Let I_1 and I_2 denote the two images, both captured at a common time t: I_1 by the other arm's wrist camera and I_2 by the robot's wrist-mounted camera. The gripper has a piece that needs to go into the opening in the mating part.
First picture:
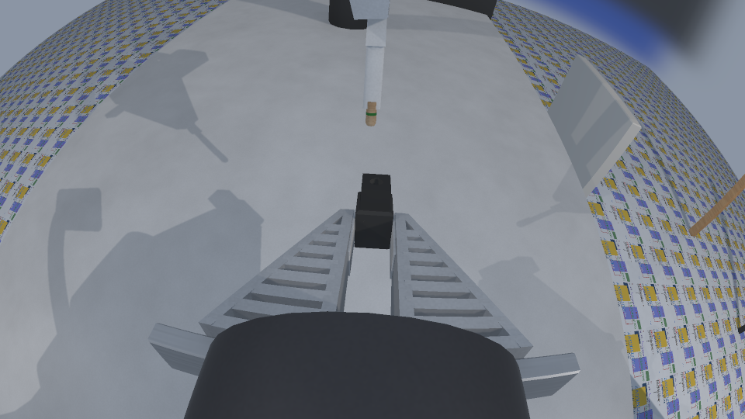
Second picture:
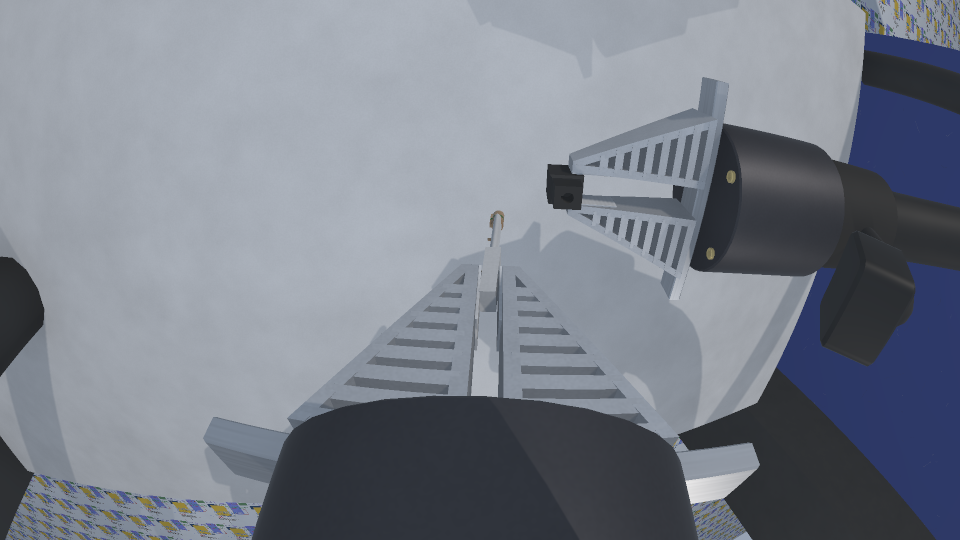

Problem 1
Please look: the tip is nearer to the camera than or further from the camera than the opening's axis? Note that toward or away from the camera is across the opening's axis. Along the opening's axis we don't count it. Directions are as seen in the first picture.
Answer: Further
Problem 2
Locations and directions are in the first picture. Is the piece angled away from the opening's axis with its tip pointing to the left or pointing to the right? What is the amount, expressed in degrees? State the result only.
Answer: 0°
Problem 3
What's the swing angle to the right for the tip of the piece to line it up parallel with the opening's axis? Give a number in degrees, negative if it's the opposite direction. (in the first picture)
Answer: 0
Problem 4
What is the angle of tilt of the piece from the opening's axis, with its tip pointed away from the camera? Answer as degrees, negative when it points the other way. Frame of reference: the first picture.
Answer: 0
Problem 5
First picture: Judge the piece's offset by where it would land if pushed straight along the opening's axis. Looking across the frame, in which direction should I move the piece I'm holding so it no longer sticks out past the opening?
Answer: To the right.
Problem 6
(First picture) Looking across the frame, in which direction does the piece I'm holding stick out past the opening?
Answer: To the left.
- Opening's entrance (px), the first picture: [376, 181]
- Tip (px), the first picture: [370, 124]
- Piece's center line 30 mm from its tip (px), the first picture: [375, 48]
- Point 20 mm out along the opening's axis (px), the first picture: [380, 124]
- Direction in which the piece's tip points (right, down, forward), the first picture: [-0.06, 0.82, 0.56]
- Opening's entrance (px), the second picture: [568, 198]
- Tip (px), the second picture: [498, 214]
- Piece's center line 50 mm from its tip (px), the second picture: [488, 295]
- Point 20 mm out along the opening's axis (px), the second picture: [574, 220]
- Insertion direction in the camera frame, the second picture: [0.09, -0.53, 0.84]
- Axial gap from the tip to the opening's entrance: 10.6 mm
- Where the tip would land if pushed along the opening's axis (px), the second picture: [500, 203]
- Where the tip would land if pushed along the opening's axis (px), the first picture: [369, 149]
